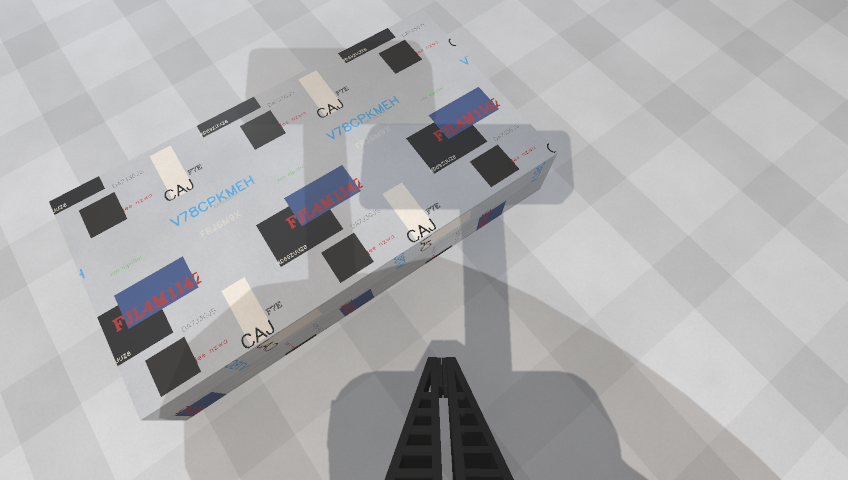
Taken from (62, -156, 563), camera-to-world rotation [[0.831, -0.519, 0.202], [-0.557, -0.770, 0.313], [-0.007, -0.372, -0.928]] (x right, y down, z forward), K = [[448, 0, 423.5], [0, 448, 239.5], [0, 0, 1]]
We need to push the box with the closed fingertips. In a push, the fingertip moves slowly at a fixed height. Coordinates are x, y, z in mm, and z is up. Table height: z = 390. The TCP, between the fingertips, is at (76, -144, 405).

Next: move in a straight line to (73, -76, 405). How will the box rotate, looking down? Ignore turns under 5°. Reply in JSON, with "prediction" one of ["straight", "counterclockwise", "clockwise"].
{"prediction": "straight"}

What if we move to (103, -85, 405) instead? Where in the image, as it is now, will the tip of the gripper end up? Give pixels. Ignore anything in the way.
(411, 196)
